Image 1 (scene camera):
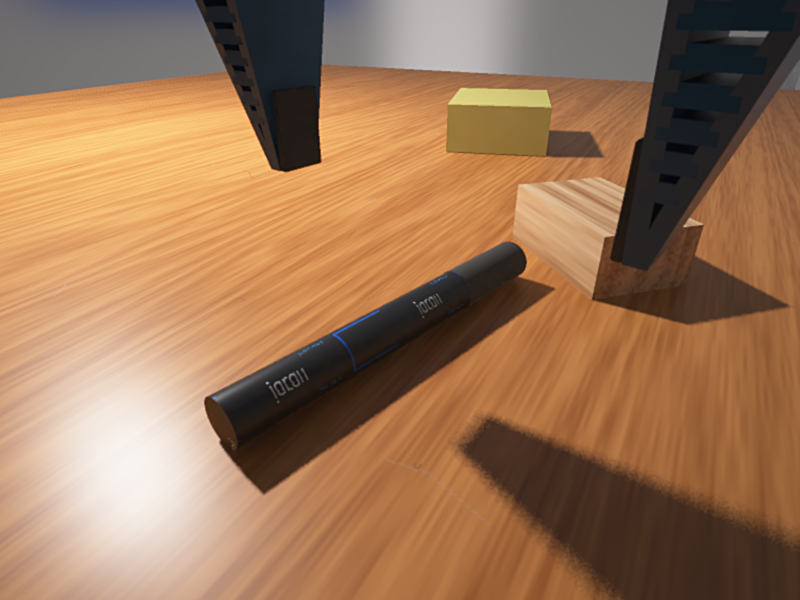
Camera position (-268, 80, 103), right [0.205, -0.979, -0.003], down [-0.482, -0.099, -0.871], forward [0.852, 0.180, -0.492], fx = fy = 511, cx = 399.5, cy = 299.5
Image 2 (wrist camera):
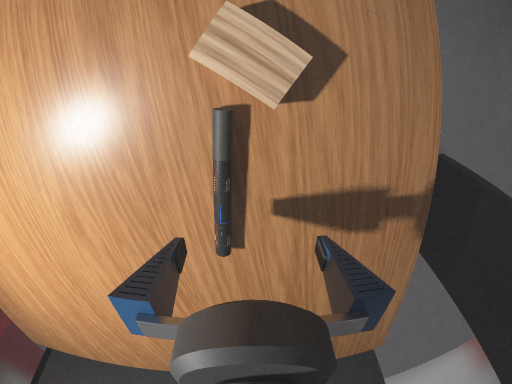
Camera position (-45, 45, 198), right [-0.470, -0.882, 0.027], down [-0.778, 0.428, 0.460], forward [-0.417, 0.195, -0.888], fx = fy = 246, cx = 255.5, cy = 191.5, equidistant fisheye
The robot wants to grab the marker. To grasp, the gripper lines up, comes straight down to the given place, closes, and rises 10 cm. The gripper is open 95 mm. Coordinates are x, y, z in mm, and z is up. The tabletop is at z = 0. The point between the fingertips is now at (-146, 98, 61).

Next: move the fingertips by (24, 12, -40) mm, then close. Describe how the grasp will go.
The fingers miss it, and close on air.
